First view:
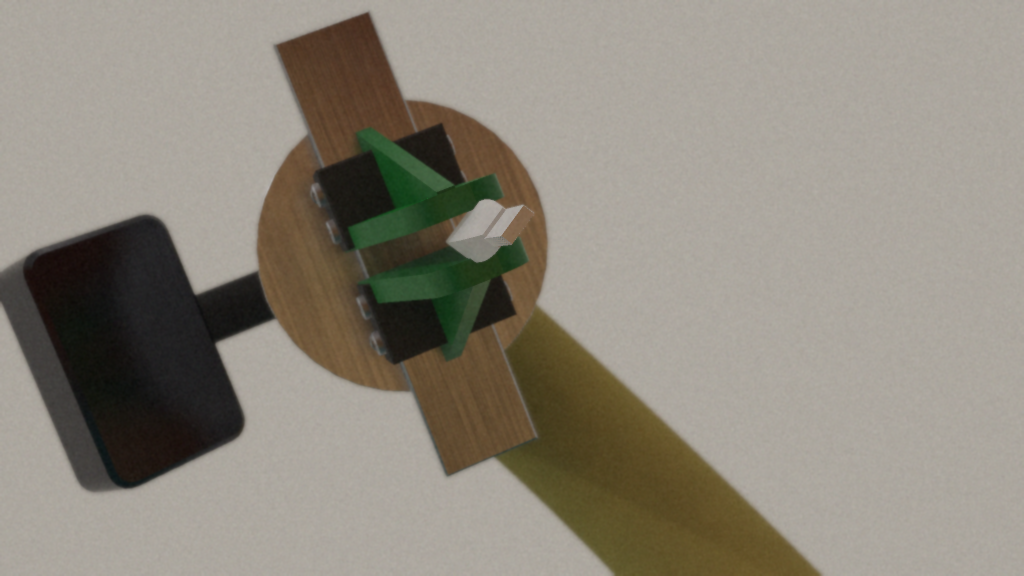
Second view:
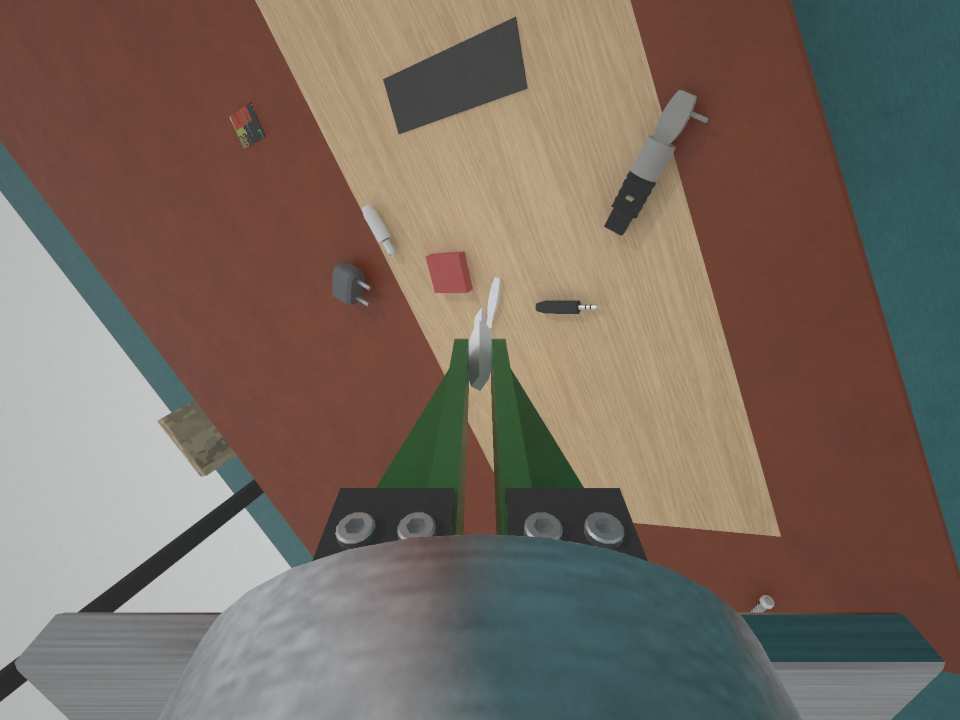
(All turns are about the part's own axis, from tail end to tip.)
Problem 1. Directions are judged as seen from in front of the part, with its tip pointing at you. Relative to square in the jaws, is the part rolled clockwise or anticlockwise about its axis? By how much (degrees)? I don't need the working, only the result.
anticlockwise, 32 deg
